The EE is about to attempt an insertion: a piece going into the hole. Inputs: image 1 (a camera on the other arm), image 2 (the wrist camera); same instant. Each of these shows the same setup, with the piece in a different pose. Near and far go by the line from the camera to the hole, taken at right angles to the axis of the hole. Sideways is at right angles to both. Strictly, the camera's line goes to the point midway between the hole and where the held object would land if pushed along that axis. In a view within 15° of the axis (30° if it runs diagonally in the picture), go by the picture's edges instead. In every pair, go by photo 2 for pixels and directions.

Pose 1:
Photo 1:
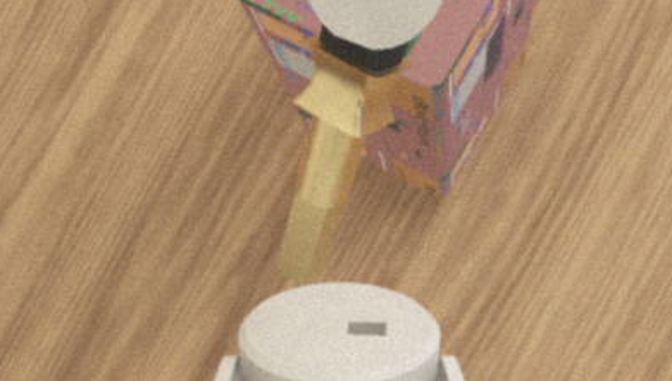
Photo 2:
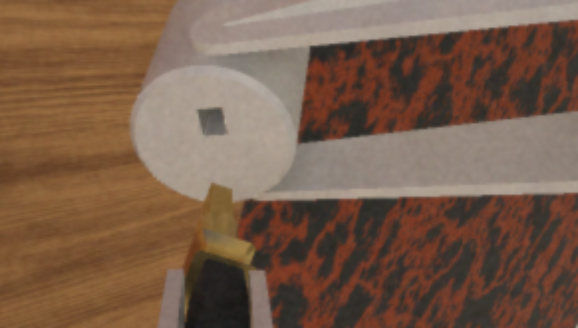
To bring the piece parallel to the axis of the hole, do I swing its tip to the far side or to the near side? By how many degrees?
19° to the near side

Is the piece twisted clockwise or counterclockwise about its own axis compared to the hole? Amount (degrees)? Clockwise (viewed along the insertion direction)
29° clockwise

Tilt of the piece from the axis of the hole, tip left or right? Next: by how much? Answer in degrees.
4° left

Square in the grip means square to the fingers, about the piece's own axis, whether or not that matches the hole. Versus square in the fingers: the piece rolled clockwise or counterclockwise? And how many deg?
18° clockwise
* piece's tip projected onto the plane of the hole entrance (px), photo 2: (224, 167)
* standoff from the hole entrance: 11 mm

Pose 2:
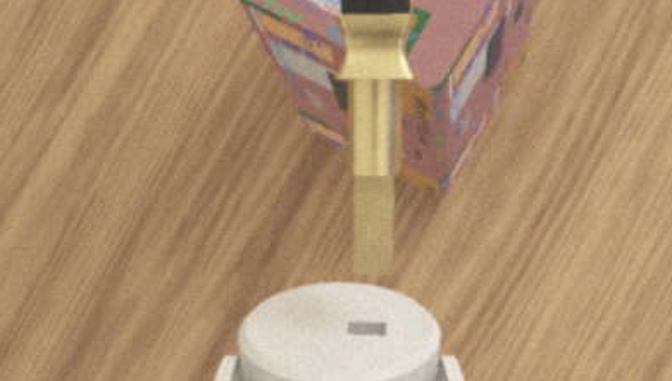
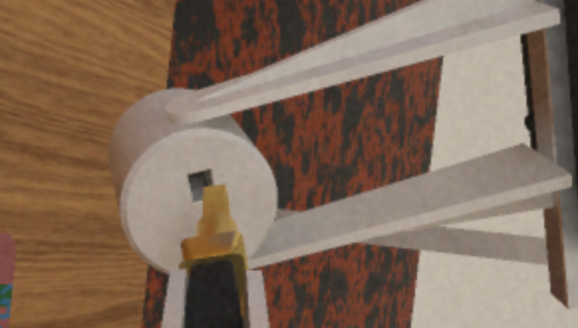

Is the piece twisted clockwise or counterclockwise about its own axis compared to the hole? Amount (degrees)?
0°

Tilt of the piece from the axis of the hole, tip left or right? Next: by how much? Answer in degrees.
11° right

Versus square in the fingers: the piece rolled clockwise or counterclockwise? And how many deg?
10° counterclockwise
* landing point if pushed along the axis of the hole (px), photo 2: (207, 180)
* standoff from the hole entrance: 13 mm

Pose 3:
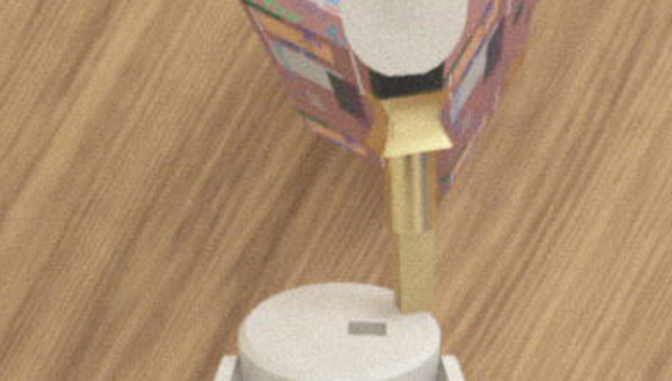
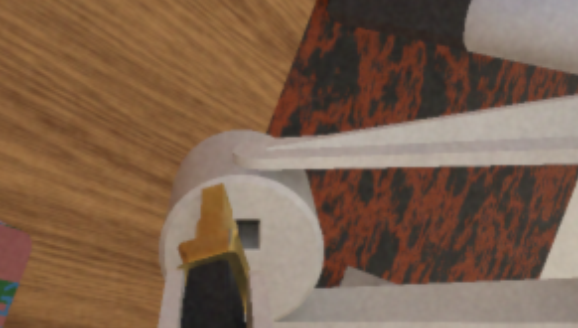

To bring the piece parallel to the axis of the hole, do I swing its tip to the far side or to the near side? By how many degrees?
5° to the far side

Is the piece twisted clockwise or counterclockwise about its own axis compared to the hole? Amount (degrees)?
18° counterclockwise

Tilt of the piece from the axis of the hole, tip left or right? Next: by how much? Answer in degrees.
1° left

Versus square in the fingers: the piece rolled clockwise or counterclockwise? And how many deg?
18° counterclockwise
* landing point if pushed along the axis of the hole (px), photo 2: (217, 196)
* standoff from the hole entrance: 1 mm

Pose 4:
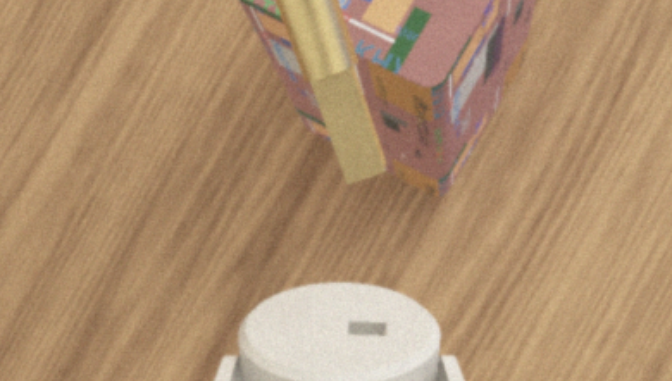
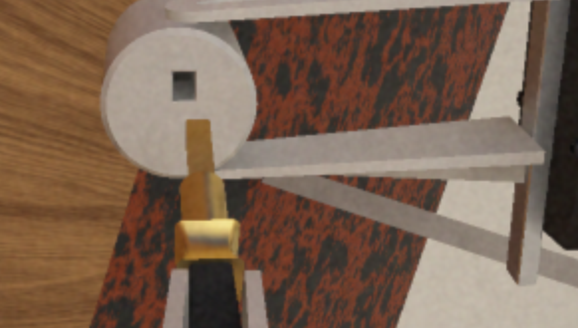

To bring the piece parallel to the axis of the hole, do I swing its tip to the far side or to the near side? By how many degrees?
19° to the far side

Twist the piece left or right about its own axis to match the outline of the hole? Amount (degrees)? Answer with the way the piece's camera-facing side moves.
1° left

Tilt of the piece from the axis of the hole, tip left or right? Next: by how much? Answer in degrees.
4° right

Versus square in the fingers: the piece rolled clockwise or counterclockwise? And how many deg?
2° clockwise
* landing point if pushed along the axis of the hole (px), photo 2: (189, 87)
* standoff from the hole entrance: 31 mm

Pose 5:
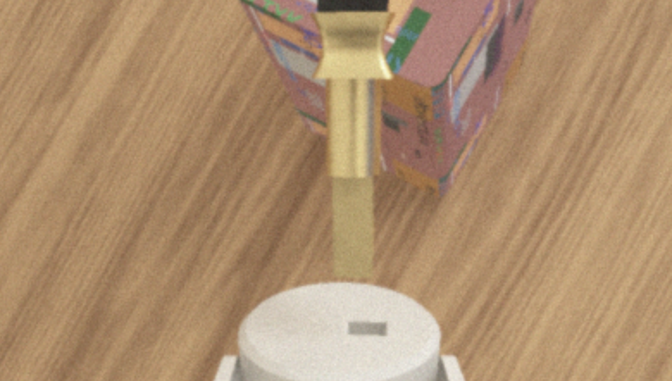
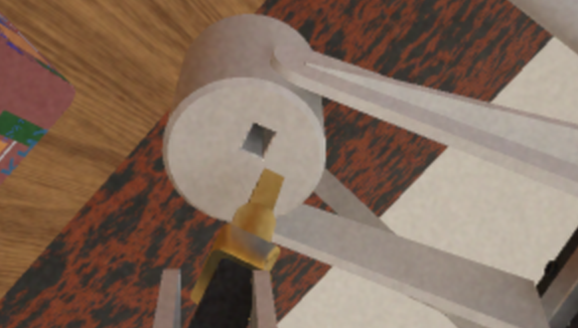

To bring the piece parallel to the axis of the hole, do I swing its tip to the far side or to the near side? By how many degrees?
3° to the near side

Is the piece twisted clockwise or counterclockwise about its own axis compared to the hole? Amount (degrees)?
1° counterclockwise

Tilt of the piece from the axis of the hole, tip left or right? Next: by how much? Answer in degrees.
9° right

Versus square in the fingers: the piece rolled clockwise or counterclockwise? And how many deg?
22° clockwise
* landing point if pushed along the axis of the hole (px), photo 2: (269, 155)
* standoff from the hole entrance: 13 mm
